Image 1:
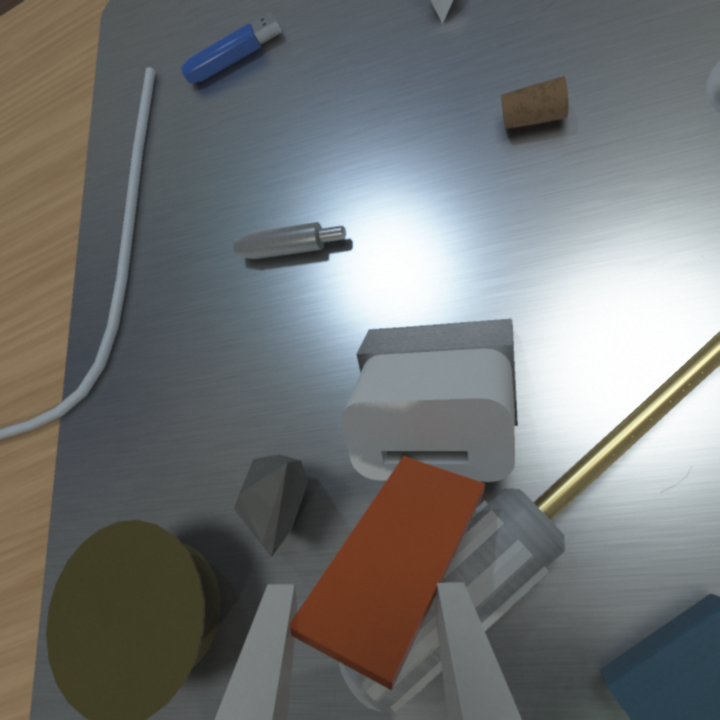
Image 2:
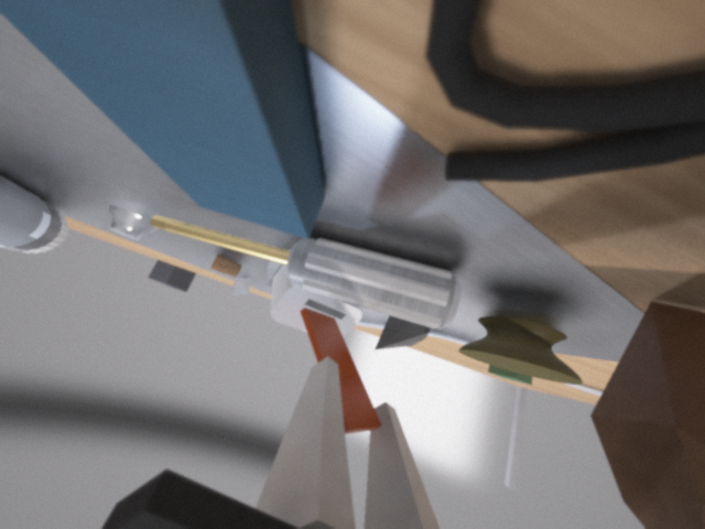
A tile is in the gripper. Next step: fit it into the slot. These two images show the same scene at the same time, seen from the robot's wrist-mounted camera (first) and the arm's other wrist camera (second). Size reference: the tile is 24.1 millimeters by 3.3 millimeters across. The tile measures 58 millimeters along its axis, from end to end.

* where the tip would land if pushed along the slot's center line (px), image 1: [445, 457]
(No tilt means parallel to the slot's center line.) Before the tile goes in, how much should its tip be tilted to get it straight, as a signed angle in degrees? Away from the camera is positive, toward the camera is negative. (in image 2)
+10°
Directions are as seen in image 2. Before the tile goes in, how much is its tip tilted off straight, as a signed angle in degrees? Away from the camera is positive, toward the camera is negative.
-10°
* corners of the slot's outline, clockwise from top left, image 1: [381, 451], [467, 450], [469, 463], [383, 463]
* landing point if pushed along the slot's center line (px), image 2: [317, 305]
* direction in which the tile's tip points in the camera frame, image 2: [-0.39, -0.67, 0.63]
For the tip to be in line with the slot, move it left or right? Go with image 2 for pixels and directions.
right
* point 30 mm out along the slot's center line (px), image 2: [333, 355]
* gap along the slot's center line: 6.6 mm
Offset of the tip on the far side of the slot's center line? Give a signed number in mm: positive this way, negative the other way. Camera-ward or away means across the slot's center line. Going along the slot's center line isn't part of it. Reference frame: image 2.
-4.1
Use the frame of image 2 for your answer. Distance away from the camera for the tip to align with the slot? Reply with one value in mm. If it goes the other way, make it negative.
4.1
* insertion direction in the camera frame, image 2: [-0.19, -0.58, 0.79]
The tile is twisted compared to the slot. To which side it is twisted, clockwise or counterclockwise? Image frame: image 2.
Clockwise
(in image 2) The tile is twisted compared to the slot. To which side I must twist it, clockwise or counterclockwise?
Counterclockwise
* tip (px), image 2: [318, 314]
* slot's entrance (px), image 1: [424, 457]
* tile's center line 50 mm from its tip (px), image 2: [356, 410]
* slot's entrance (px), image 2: [326, 309]
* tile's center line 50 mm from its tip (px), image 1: [356, 624]
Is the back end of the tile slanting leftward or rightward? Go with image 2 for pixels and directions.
It slants rightward.
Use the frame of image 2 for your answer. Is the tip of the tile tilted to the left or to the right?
The tip is tilted to the left.
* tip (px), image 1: [442, 472]
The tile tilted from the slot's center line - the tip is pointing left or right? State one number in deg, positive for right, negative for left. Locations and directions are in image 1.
15
